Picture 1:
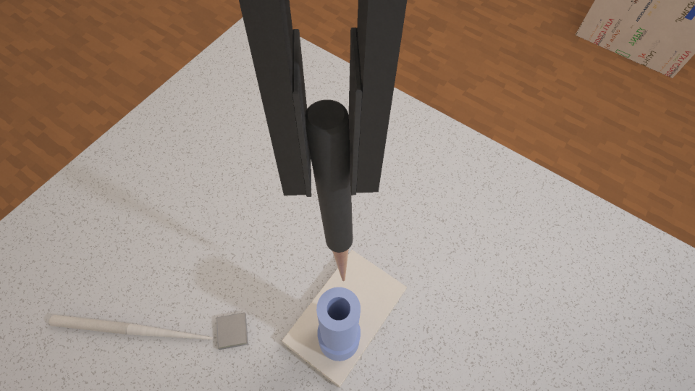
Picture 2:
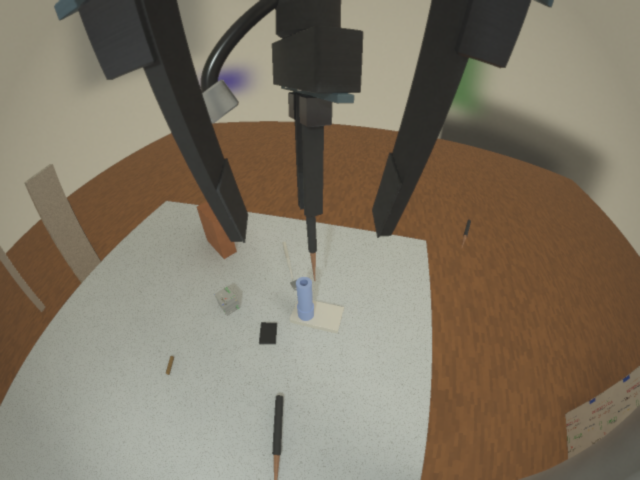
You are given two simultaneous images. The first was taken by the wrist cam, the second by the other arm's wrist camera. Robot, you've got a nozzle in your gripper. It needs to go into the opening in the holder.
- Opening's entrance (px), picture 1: (338, 308)
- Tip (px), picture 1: (343, 279)
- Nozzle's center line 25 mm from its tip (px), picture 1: (341, 263)
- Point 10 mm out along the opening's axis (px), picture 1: (338, 302)
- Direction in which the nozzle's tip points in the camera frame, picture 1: [0.02, 0.45, 0.89]
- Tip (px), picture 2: (314, 281)
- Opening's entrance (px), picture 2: (303, 282)
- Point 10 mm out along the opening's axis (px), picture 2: (303, 277)
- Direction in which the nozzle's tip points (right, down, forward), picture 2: [0.03, 0.79, 0.62]
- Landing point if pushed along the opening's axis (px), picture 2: (314, 281)
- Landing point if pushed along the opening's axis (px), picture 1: (343, 279)
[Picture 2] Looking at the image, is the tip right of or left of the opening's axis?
Right
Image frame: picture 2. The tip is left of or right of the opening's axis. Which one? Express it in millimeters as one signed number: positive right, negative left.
14.2
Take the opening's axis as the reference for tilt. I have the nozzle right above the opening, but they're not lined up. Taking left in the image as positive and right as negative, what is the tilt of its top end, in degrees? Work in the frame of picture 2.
2°
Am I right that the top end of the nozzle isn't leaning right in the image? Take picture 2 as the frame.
Yes
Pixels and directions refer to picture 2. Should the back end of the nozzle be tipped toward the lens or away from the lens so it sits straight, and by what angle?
Toward the lens, 2°
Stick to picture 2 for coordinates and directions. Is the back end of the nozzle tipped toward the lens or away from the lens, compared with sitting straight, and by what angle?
Away from the lens, 2°
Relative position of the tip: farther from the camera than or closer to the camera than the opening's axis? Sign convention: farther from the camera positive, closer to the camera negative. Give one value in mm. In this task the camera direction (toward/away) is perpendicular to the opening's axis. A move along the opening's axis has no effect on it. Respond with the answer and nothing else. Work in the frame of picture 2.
2.0
